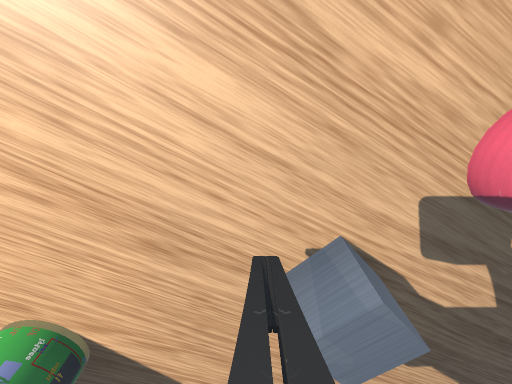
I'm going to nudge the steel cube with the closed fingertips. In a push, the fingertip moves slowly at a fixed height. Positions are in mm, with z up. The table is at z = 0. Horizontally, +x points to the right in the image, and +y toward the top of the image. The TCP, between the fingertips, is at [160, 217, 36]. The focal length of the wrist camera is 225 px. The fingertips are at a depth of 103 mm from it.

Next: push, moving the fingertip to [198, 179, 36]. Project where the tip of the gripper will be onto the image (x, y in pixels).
[335, 312]

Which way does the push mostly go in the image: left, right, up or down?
right

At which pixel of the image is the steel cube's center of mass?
[344, 308]

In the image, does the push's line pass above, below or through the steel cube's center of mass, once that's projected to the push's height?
Through it

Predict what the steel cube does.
It slides along with almost no turn.

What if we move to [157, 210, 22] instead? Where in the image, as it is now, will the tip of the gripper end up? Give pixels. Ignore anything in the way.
[257, 250]

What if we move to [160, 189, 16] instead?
[261, 273]

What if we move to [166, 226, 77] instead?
[299, 337]

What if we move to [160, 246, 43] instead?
[268, 212]

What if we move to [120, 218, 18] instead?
[187, 235]

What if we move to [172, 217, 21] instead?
[287, 239]
